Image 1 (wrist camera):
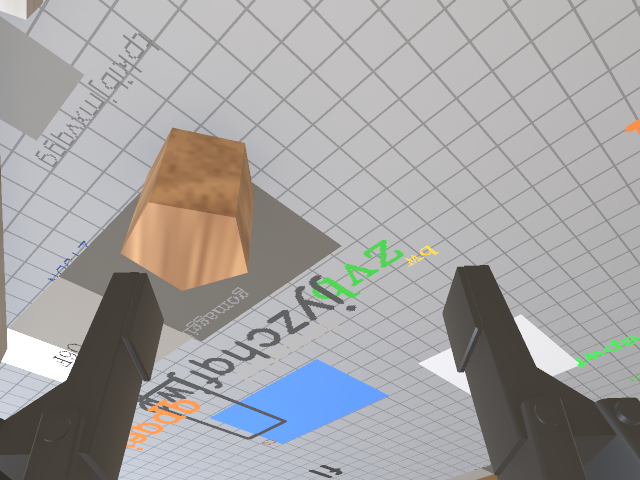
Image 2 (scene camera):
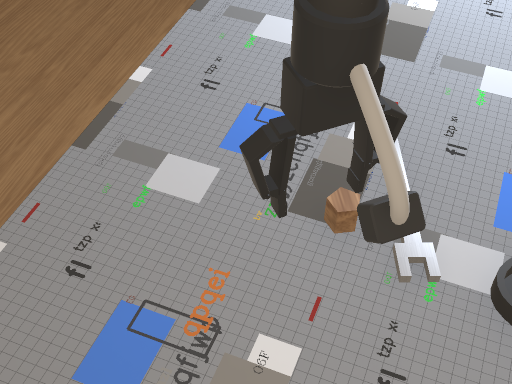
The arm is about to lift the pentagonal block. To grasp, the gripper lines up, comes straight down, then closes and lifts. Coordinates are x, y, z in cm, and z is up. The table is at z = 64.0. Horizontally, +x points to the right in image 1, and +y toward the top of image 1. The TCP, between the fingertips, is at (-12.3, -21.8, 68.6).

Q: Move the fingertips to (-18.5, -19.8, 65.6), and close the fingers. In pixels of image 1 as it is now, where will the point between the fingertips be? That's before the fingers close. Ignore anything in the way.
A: (60, 162)

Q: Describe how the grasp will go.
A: A finger hits the pentagonal block on the way in.
